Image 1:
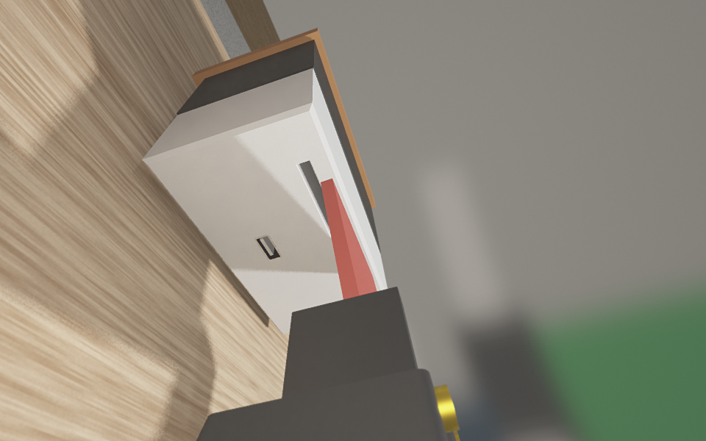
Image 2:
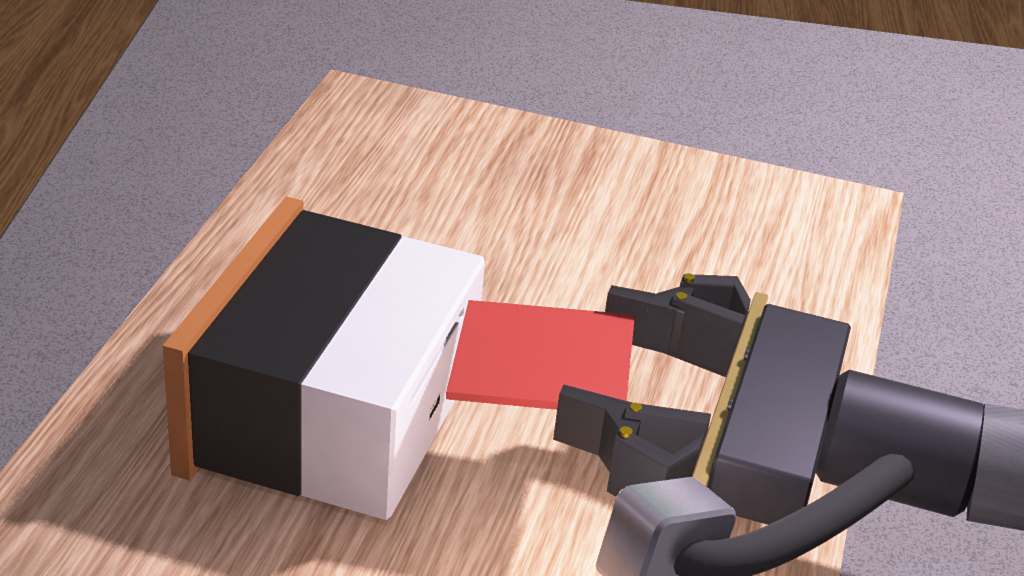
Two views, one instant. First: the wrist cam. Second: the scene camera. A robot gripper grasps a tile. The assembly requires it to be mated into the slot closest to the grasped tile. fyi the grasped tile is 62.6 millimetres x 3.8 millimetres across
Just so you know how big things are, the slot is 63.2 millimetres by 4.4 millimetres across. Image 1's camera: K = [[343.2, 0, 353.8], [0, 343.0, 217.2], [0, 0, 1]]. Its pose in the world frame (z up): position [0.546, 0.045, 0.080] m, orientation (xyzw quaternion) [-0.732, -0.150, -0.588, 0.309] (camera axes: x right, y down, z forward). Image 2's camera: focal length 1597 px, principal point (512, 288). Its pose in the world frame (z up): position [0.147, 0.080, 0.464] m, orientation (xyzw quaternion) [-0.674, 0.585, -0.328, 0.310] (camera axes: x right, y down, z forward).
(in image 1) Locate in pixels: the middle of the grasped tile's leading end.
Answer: (351, 237)
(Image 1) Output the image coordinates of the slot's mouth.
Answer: (333, 229)
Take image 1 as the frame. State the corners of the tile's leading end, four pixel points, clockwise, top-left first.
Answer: (320, 181), (332, 177), (372, 276), (364, 278)
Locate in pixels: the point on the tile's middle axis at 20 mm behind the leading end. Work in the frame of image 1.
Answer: (362, 284)
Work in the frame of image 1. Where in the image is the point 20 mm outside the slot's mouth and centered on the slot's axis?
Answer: (336, 266)
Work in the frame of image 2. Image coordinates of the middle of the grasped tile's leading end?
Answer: (457, 347)
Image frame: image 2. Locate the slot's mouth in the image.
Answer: (438, 355)
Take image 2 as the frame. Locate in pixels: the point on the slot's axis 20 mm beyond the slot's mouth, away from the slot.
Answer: (484, 367)
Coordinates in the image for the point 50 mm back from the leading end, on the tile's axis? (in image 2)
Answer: (581, 358)
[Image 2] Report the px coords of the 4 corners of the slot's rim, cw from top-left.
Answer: (464, 307), (463, 315), (410, 406), (410, 397)
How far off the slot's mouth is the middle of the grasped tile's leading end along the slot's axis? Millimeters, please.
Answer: 8 mm
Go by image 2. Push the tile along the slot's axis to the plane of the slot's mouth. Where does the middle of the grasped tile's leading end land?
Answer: (438, 342)
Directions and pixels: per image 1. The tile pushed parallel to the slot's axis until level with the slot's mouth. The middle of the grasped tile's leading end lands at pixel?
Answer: (349, 223)
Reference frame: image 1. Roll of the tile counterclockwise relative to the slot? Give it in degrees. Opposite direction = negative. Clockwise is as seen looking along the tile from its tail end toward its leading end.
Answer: -1
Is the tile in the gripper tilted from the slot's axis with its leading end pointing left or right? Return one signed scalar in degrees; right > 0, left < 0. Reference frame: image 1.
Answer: -6
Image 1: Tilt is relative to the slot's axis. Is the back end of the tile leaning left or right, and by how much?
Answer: Right, 6°
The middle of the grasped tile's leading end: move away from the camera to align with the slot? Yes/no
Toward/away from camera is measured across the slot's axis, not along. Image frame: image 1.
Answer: yes
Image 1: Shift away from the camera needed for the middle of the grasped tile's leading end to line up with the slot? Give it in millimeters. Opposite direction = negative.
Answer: +2
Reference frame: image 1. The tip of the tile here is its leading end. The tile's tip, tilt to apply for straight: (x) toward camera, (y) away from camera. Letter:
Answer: y
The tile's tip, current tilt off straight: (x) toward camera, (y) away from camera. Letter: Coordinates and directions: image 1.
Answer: x
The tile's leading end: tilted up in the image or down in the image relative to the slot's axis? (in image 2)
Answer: down
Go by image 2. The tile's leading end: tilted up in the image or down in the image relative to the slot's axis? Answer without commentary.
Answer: down
